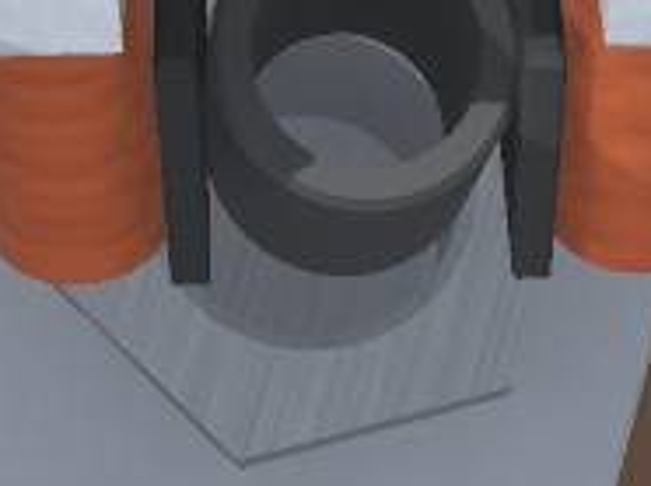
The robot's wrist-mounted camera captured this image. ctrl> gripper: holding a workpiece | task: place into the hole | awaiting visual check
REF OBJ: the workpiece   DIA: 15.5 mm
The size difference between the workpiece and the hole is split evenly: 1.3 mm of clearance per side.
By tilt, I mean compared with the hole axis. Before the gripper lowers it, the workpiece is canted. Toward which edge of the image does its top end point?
Right

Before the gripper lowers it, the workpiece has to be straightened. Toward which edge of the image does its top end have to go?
Left

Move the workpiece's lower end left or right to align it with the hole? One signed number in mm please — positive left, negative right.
1.6

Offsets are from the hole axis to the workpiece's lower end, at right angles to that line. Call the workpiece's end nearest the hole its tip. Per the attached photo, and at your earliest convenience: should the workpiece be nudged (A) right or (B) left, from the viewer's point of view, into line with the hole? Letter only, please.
B

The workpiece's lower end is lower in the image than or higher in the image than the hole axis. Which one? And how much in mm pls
higher, 0.7 mm

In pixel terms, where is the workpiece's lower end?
[341, 137]

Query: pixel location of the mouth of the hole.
[310, 180]

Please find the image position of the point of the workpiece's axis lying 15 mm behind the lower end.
[361, 68]

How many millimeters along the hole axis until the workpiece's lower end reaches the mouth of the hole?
Hard to tell from nearly end-on: roughly 0 to 17 mm. A look from the side would help.

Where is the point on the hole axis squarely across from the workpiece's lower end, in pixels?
[312, 149]

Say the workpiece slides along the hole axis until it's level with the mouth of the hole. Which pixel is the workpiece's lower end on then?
[337, 168]

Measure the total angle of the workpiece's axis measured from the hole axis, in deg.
2.5°
